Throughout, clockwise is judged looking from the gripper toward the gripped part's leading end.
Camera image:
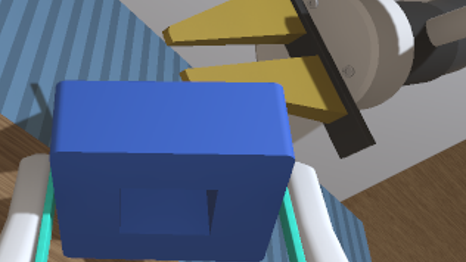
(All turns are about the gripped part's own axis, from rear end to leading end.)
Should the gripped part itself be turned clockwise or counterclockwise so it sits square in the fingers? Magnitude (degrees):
0 degrees
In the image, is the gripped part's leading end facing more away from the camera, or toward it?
Away
